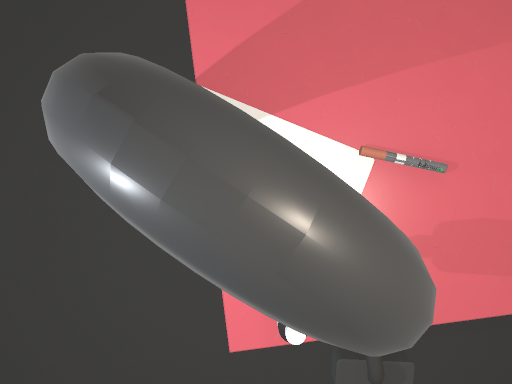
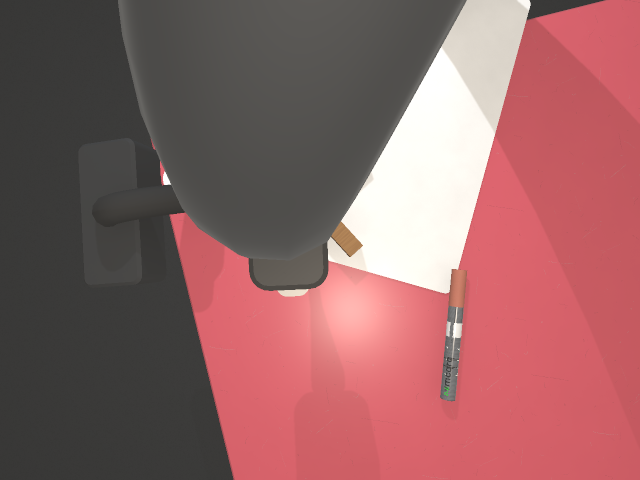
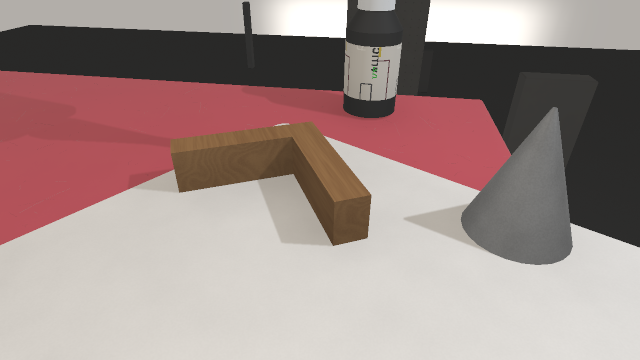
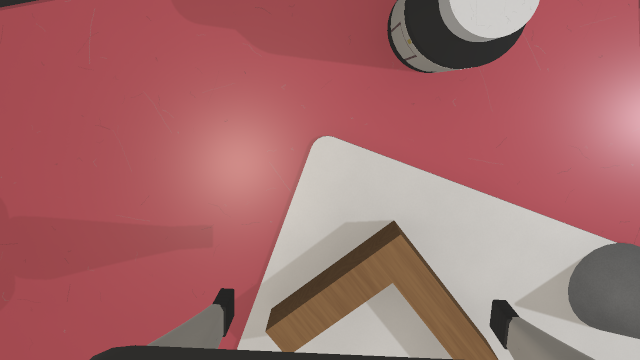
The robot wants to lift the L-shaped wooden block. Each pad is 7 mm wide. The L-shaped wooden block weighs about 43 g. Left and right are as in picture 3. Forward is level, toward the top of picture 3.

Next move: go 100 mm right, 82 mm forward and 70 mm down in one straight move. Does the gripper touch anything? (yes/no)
yes
